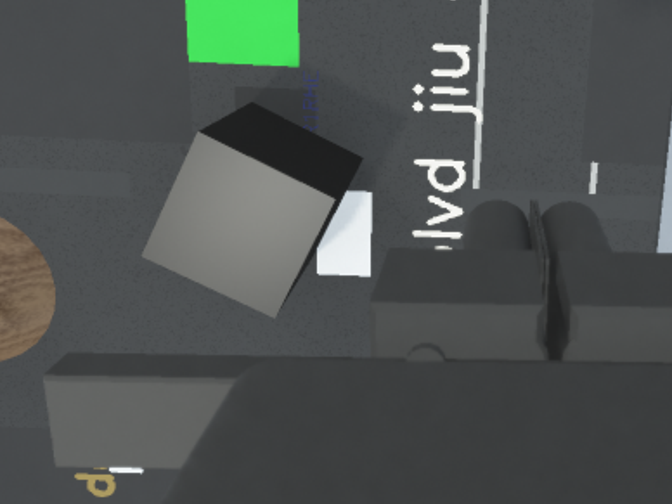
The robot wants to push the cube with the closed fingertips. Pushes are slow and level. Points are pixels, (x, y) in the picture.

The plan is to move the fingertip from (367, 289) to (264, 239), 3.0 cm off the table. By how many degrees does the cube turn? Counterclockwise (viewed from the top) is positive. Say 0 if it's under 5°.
-27
